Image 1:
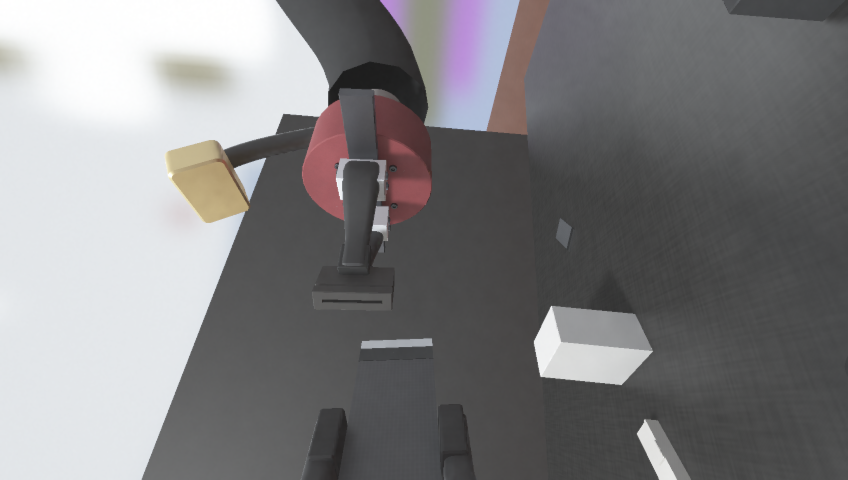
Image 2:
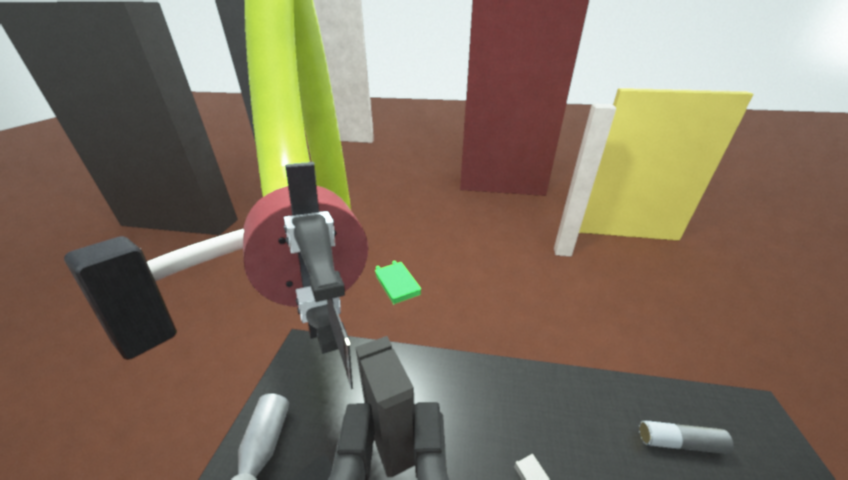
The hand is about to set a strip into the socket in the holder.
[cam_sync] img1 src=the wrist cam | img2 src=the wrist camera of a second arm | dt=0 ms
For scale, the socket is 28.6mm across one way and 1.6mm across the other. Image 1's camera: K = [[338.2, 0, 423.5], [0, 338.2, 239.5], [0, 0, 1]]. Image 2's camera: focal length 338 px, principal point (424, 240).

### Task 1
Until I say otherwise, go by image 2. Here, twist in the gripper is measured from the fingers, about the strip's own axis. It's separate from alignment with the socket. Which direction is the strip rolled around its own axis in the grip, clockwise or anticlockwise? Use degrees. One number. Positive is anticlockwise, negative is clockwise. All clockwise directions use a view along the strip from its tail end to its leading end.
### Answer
0.0
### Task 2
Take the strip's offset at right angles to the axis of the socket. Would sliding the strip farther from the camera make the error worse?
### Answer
Yes
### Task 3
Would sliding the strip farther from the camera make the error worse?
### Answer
Yes
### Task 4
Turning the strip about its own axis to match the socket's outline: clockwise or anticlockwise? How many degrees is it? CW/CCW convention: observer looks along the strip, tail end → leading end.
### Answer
clockwise, 3.8 degrees
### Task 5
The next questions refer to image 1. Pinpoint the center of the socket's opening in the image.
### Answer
(352, 301)
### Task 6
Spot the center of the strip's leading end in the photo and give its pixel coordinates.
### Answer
(397, 340)
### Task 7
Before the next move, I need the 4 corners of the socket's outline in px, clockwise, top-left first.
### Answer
(322, 299), (382, 301), (382, 303), (322, 302)
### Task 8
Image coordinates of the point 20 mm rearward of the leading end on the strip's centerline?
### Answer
(394, 383)
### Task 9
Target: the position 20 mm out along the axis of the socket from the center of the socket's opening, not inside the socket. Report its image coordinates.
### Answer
(345, 331)
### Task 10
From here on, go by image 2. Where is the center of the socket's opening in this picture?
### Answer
(375, 379)
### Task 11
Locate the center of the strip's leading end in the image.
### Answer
(350, 367)
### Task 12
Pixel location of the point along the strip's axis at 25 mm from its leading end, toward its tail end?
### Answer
(338, 332)
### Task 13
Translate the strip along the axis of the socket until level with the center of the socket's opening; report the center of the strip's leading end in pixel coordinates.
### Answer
(370, 423)
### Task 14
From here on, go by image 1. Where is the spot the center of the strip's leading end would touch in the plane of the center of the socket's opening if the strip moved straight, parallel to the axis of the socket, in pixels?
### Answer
(399, 295)
